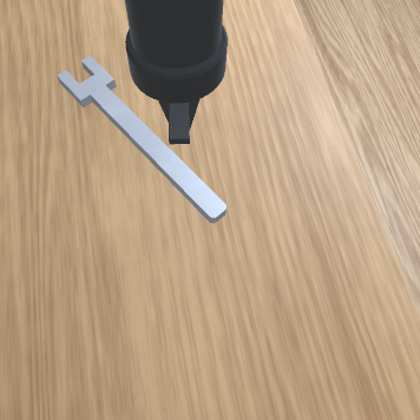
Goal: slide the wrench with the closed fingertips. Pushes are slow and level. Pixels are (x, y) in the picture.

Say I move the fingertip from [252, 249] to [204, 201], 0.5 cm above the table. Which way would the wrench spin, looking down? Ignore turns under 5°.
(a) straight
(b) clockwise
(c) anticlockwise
a
